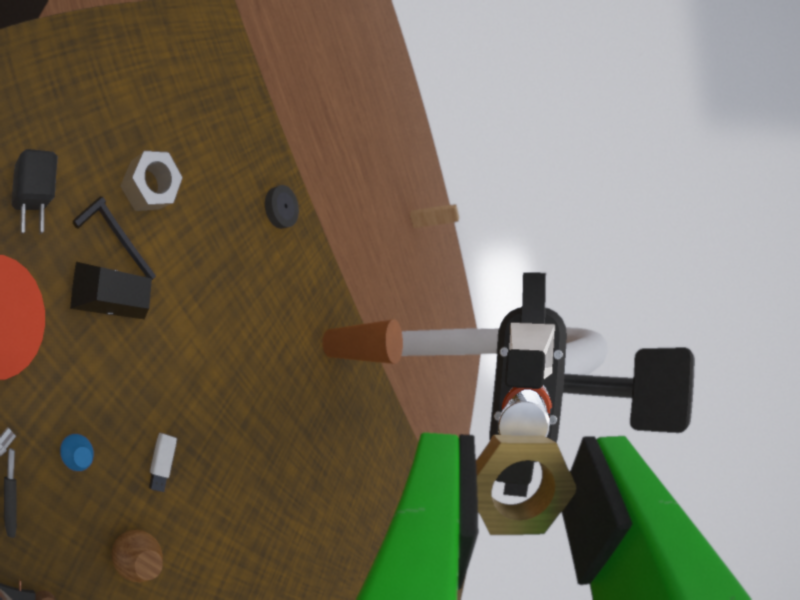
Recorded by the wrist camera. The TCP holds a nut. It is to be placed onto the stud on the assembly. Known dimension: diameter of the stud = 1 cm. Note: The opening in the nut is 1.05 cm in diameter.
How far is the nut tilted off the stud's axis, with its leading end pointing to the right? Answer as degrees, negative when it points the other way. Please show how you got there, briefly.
Leading end at (514, 477)
10 mm back along its center line: (526, 493)
If it were straight, that would be at (509, 495)
The difference has a component of 16.2 px to the right
At about 6.35 px/mm, that's 16.2 / 6.35 = 2.6 mm
Its back end leans asin(2.6 / 10) = 15° that way, so its leading end points to the left
So: -15

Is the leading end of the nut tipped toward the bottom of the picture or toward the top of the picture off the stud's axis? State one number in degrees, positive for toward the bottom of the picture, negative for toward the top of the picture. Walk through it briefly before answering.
Leading end at (514, 477)
10 mm back along its center line: (526, 493)
If it were straight, that would be at (509, 495)
The difference has a component of 1.7 px toward the top of the picture
At about 5.82 px/mm, that's 1.7 / 5.82 = 0.3 mm
Its back end leans asin(0.3 / 10) = 2° that way, so its leading end points toward the bottom of the picture
So: 2

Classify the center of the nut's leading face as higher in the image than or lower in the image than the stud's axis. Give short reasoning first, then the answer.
Leading end at (514, 477), stud at (523, 426)
Gap along the axis ≈ 2.4 mm
Pushed straight on, it lands at (514, 473)
Its miss has a component of 47.3 px toward the bottom of the picture
Scale that way ≈ 5.13 px/mm
Offset = 47.3 / 5.13 = 9.2 mm
So: lower

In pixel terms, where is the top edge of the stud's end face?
(523, 401)

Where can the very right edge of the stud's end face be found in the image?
(549, 425)

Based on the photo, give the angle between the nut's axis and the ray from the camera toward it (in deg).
20°

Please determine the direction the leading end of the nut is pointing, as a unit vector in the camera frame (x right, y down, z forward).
[0.10, 0.21, 0.97]

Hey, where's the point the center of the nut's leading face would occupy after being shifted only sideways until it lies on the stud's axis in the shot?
(523, 428)
